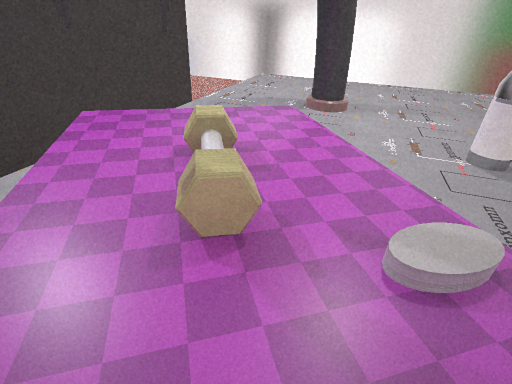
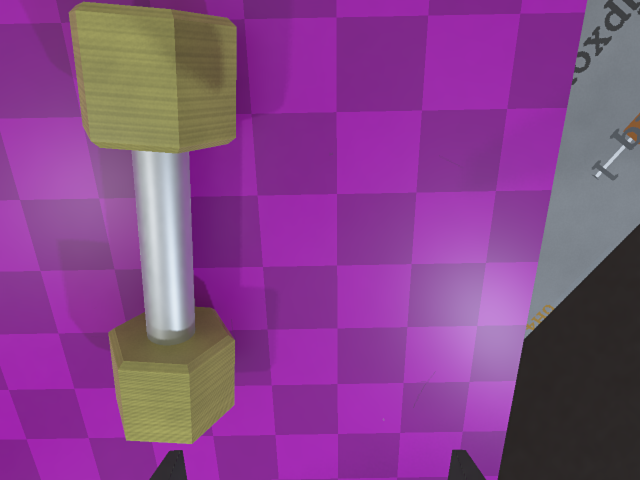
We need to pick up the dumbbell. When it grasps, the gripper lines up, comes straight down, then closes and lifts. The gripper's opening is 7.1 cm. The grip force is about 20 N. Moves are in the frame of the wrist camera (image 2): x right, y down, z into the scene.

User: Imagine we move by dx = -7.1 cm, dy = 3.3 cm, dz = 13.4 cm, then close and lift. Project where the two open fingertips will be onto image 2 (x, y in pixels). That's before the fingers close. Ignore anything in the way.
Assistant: (129, 406) and (255, 406)

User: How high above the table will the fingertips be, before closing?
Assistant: 2.8 cm

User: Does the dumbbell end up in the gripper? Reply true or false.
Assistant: false

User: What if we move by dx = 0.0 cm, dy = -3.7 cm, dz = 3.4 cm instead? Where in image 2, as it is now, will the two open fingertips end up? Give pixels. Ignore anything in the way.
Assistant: (215, 310) and (421, 310)

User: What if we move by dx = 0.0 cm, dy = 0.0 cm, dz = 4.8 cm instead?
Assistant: (223, 402) and (413, 402)

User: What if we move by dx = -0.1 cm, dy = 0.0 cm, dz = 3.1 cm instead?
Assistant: (210, 419) and (420, 419)
